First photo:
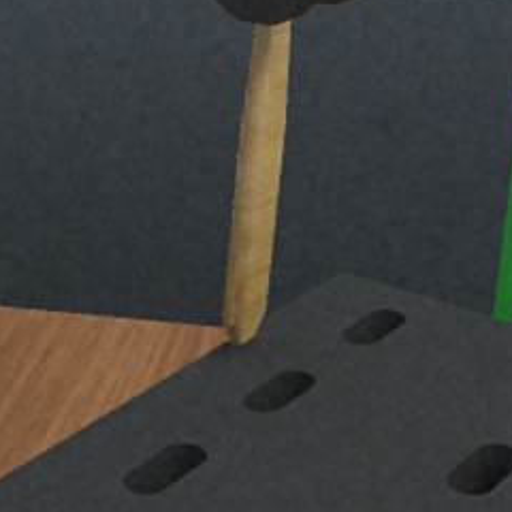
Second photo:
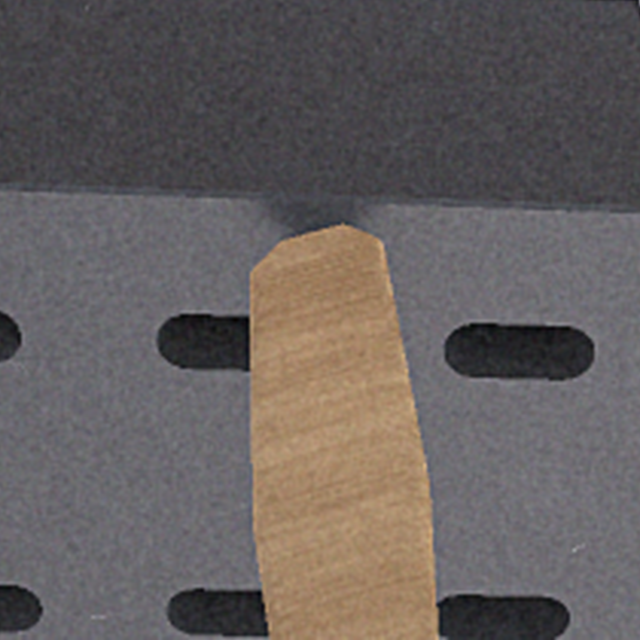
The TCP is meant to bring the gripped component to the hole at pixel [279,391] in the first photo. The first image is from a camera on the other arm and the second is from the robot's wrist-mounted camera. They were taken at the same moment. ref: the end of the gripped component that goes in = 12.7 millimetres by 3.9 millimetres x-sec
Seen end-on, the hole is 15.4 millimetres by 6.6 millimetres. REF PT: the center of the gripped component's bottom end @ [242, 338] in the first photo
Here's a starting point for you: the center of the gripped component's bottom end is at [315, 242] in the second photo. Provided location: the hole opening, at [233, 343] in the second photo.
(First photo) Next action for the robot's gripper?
Swing the gripped component's back end 3.6° left and 9.3° to the near side, pivoting on its leading end. Twist it 13.9° clockwise, as seen from its back end. Shift the gripped component 6.3 mm right and 14.2 mm to the near side. Then push it straight in.
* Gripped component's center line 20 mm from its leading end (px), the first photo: [253, 221]
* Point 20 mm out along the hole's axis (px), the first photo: [284, 275]
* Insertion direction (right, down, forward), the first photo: [0.02, 0.88, 0.47]
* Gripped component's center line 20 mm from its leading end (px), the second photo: [328, 373]
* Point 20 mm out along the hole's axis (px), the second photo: [193, 492]
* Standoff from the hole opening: 1.8 mm
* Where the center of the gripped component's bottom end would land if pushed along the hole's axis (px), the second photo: [317, 232]
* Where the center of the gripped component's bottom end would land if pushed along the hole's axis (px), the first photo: [241, 347]
